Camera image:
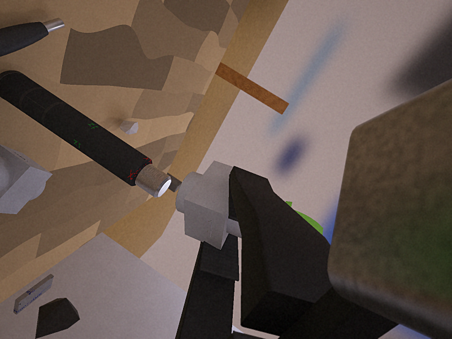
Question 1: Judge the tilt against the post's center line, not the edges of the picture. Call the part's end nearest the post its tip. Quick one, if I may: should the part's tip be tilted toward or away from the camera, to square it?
Toward

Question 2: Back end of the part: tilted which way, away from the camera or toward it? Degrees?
Toward the camera, 12°

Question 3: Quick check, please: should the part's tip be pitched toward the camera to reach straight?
Yes

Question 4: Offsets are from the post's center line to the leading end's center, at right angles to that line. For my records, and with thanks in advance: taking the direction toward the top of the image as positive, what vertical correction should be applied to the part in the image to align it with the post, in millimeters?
-5.8 mm

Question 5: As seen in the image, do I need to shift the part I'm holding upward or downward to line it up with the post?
downward

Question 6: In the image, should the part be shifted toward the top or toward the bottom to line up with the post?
Toward the bottom

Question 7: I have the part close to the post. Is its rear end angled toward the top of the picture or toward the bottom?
Top
